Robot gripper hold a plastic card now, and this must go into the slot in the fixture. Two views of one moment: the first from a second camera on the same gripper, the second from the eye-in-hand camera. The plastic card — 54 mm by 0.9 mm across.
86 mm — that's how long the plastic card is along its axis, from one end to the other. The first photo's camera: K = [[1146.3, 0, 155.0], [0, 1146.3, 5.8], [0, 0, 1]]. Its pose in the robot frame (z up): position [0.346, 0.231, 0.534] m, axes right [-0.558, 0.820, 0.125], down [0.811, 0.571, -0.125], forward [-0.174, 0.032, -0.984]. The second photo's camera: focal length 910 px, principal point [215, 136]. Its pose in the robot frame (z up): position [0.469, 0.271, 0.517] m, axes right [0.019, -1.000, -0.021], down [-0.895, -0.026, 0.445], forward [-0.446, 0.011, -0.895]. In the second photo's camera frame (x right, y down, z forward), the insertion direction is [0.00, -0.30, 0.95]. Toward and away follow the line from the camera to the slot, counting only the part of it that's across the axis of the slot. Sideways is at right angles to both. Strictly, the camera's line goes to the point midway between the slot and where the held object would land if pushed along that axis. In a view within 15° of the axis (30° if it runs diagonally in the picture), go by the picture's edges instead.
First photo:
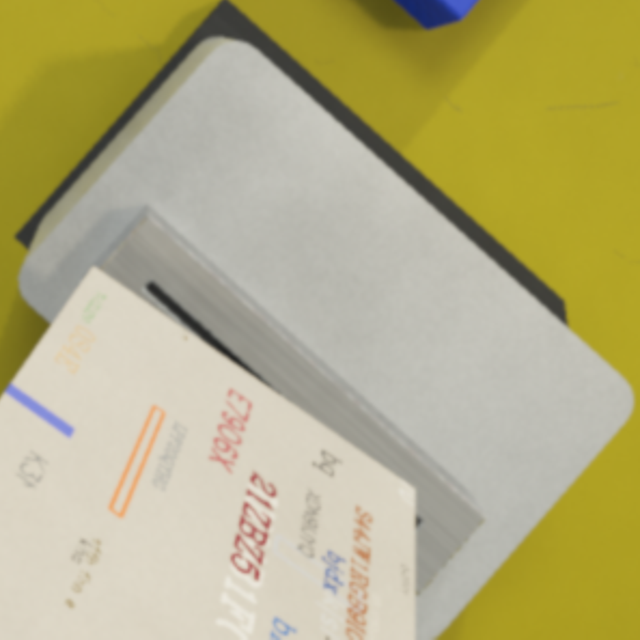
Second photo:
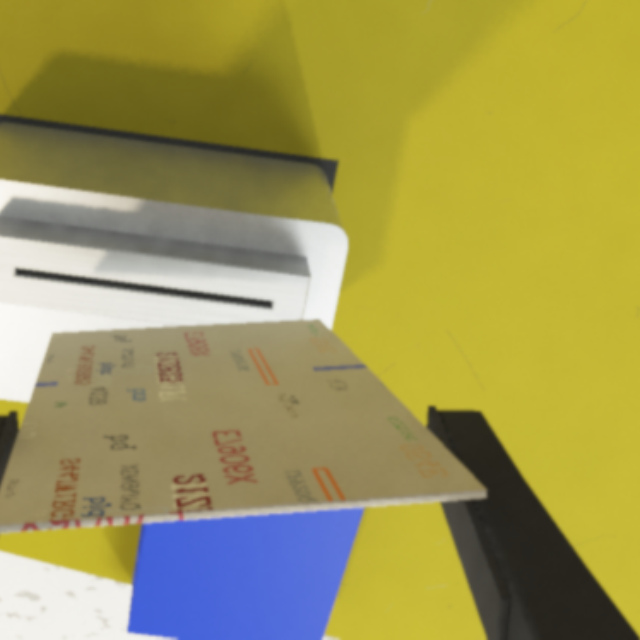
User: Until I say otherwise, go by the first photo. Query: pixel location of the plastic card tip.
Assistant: [249, 377]

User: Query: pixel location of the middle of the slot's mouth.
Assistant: [283, 406]

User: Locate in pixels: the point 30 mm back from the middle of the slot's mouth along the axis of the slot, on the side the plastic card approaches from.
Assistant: [316, 487]

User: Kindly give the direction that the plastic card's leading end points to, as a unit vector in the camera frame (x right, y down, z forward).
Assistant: [0.22, -0.17, 0.96]

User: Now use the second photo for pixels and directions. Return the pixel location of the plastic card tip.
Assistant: [187, 327]

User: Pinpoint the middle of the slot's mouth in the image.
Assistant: [144, 288]

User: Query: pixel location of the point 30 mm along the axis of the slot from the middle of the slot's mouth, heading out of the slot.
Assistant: [132, 366]

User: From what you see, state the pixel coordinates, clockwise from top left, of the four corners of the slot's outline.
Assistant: [18, 268], [269, 301], [268, 308], [18, 276]

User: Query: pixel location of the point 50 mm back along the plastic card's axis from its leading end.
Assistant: [211, 405]

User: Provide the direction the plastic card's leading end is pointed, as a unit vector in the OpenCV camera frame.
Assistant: [-0.10, -0.02, 0.99]

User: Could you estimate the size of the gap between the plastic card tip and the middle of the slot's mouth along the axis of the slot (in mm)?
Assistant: 10.8 mm

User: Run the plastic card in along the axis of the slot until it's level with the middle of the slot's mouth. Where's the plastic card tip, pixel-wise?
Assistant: [189, 301]

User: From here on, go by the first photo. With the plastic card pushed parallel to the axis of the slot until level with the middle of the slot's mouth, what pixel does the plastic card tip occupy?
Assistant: [242, 354]

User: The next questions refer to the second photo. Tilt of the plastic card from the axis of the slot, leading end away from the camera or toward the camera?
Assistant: away

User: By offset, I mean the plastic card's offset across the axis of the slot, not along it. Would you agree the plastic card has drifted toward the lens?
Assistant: No

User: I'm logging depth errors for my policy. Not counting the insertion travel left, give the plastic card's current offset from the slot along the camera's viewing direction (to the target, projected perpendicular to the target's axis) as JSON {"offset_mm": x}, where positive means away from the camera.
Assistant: {"offset_mm": 1.9}

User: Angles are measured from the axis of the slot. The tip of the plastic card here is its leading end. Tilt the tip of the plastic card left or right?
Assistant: Right

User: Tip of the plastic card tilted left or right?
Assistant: Left

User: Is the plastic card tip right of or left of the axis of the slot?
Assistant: right

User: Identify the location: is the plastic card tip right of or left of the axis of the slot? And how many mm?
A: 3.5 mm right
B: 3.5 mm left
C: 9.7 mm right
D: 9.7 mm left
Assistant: C

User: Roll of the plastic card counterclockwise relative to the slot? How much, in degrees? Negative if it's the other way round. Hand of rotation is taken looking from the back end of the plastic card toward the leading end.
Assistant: 9

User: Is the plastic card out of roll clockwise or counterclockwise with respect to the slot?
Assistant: counterclockwise
